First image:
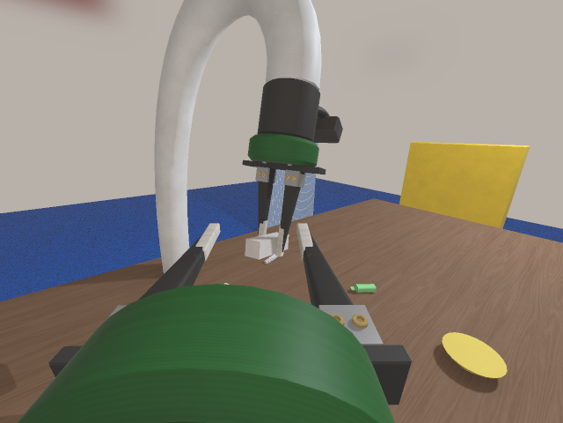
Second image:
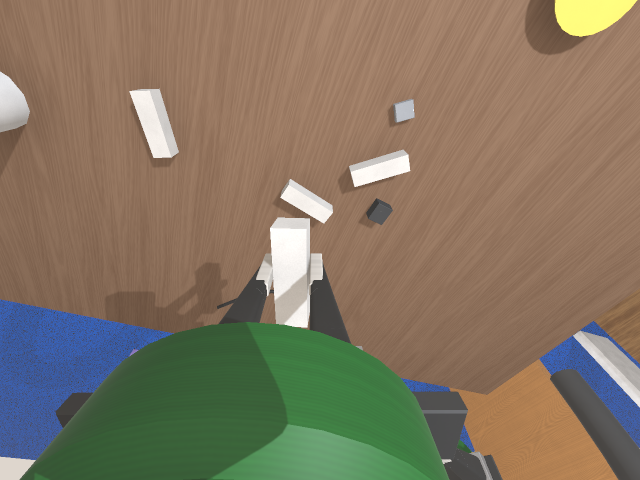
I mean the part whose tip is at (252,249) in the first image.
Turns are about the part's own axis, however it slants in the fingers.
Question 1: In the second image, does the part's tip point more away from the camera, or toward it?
Away
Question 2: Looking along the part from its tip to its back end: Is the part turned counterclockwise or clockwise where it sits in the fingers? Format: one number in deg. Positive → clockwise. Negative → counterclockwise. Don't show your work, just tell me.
-4.9
